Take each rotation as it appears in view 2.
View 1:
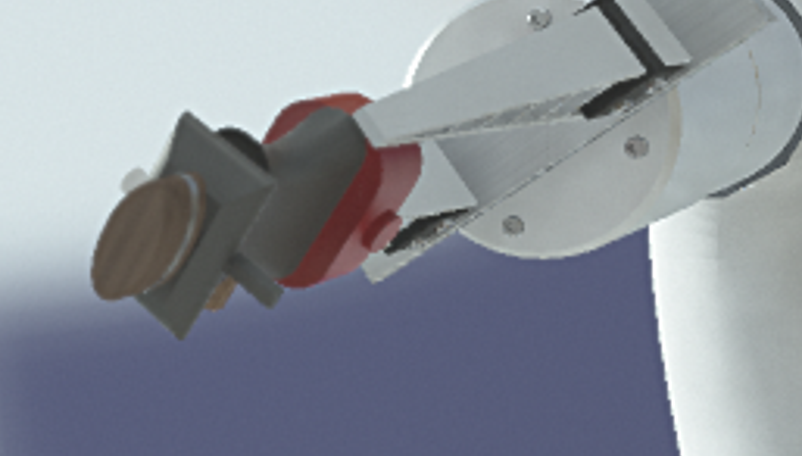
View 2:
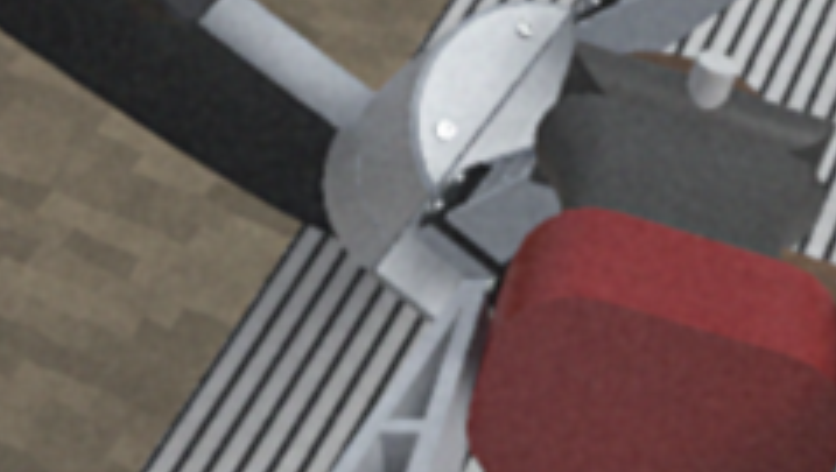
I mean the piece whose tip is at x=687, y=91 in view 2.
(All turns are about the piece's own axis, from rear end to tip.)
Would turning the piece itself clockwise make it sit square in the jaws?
No
